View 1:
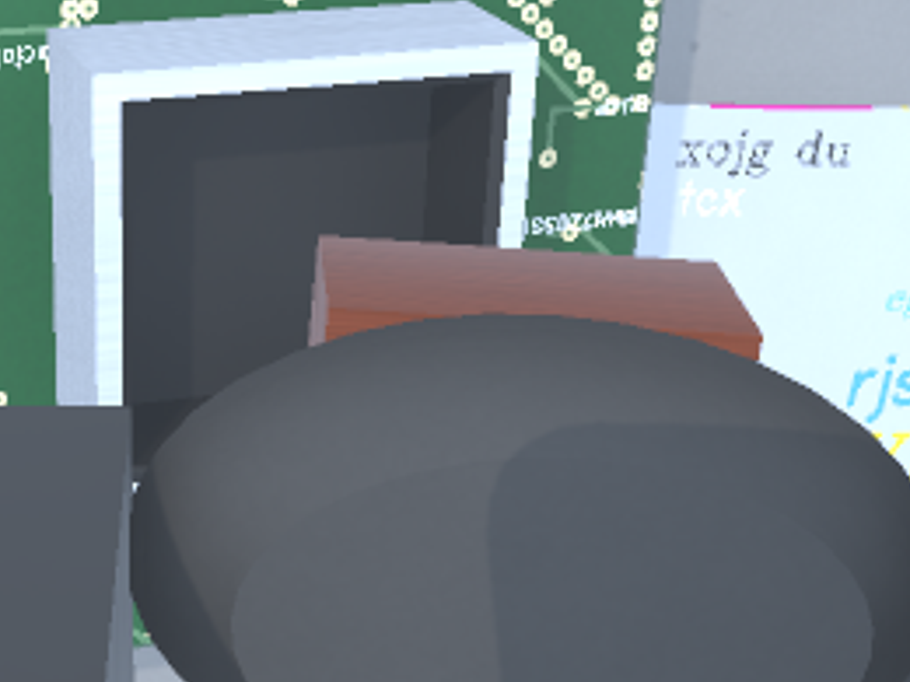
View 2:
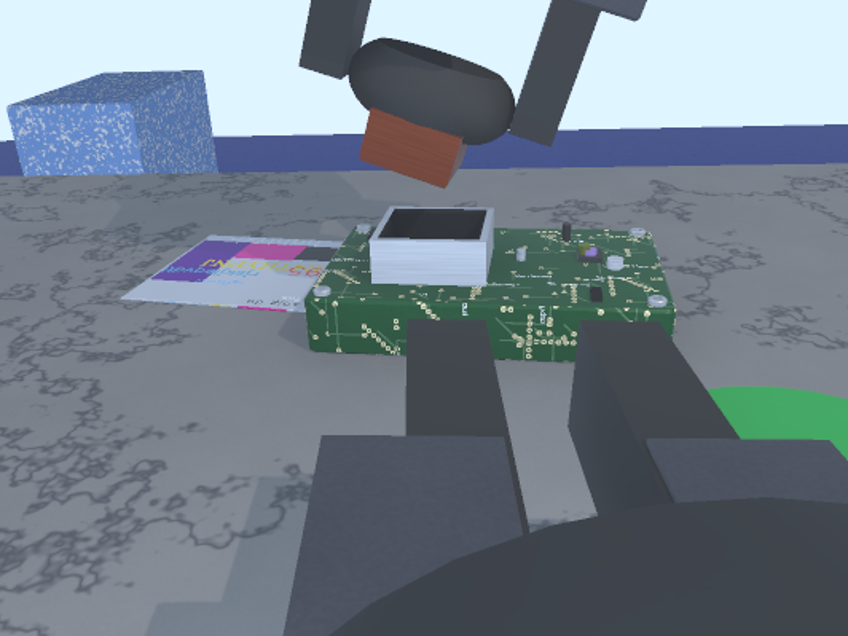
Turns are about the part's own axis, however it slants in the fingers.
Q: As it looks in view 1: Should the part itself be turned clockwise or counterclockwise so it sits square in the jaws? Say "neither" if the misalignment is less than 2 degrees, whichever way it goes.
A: Counterclockwise
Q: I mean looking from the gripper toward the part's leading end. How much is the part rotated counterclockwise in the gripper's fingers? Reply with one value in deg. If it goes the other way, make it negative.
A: -3
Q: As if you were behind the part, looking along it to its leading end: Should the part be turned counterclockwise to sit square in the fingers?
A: Yes
